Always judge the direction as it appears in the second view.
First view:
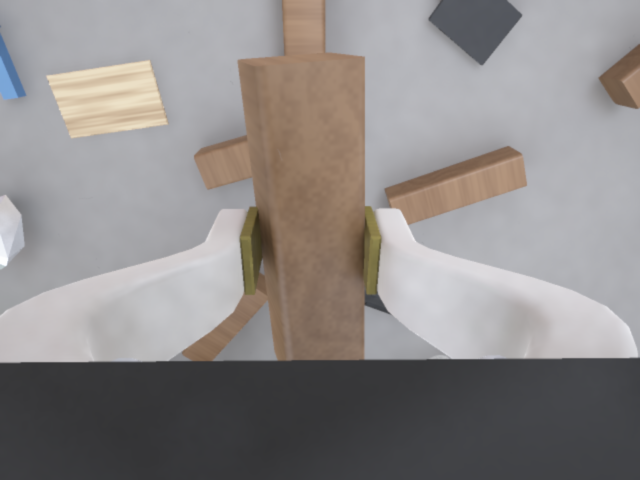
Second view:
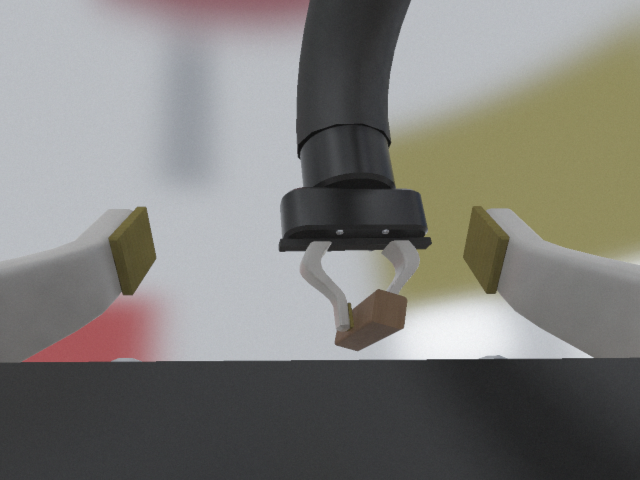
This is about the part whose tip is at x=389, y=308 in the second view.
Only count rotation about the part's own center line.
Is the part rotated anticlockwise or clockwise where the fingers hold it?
Clockwise
